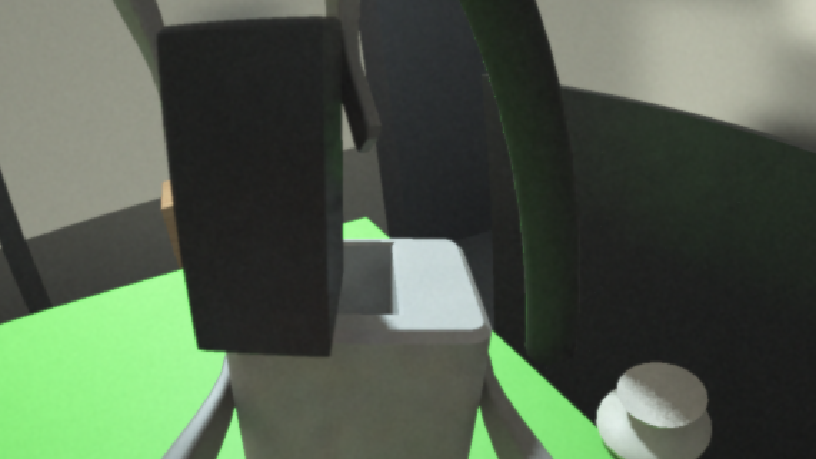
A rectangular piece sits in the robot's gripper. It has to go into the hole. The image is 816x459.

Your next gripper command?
Move the rectangular piece 15 mm to the right and 16 mm further from the camera. Then push it straight in.
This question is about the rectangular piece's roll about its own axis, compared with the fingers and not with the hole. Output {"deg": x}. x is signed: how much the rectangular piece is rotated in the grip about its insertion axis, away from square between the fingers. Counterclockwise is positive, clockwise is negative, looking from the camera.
{"deg": -26}
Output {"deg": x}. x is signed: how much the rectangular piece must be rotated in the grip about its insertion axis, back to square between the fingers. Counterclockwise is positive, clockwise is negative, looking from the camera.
{"deg": 26}
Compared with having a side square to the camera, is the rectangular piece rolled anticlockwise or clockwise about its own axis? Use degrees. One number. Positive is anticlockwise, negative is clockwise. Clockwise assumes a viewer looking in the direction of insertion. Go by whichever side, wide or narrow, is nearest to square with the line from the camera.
-13
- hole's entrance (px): (341, 272)
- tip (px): (278, 309)
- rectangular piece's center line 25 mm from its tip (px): (270, 201)
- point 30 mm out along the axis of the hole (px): (340, 154)
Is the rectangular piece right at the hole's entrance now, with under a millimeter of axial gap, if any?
yes
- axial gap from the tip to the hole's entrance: 0 mm
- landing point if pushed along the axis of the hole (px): (278, 310)
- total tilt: 0°
